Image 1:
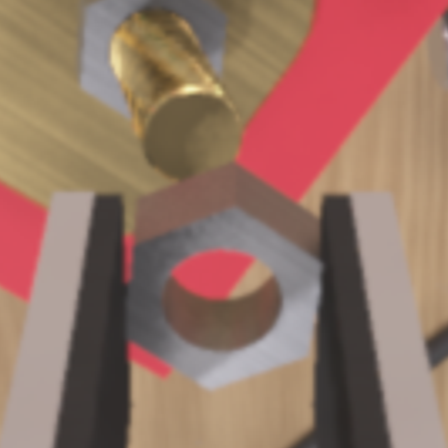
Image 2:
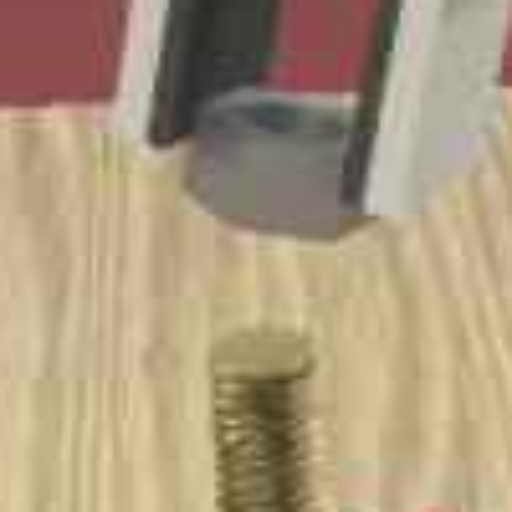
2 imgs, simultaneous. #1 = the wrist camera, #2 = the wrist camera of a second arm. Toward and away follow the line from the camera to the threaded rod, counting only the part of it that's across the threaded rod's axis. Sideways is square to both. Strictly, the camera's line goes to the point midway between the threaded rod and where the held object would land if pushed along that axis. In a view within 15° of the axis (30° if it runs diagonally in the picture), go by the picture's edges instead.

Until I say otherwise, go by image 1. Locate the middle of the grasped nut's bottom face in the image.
(222, 250)
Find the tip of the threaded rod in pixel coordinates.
(193, 137)
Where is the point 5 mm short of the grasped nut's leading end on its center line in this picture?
(222, 280)
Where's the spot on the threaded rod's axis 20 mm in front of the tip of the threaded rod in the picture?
(229, 215)
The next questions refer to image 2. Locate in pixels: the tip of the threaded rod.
(261, 346)
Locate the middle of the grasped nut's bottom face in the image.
(279, 208)
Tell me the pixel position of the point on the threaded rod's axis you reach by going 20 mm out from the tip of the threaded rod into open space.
(254, 140)
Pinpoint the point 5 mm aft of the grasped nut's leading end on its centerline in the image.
(289, 157)
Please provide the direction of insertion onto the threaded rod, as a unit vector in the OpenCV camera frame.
[0.04, 0.92, 0.39]
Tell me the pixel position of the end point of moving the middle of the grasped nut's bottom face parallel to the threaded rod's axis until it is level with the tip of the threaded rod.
(282, 315)
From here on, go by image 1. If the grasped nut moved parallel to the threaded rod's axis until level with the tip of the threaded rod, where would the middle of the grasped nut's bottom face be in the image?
(203, 207)
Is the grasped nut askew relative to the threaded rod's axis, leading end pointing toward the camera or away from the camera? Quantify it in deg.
3 degrees toward
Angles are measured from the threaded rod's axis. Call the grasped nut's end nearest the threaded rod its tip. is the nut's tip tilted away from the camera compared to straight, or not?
no
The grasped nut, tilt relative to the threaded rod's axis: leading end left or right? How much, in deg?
11 degrees right
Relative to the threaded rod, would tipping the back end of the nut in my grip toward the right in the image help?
Yes
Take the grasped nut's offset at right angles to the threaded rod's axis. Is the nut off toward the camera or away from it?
away
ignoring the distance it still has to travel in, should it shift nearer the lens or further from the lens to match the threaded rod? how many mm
nearer the lens, 7 mm
